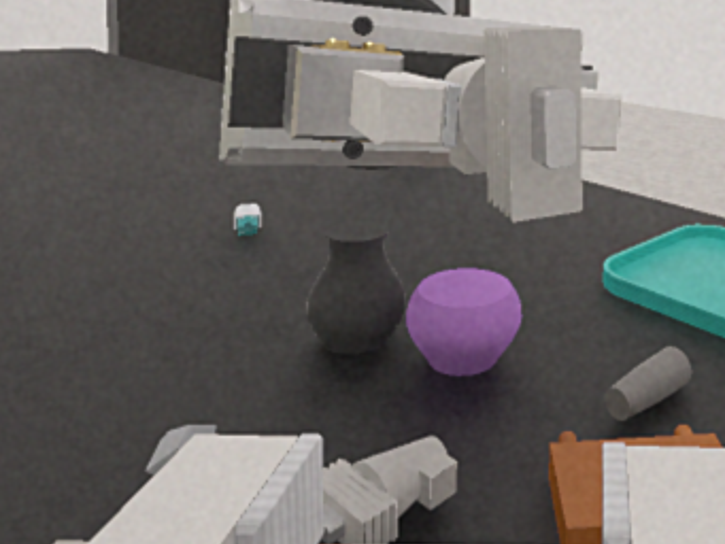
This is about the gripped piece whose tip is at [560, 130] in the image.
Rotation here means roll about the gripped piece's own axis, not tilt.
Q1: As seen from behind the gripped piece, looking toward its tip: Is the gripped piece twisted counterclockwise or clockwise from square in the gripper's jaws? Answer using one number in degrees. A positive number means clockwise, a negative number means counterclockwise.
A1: 7

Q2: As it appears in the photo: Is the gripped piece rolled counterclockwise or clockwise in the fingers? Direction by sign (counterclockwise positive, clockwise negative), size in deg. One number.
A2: 7
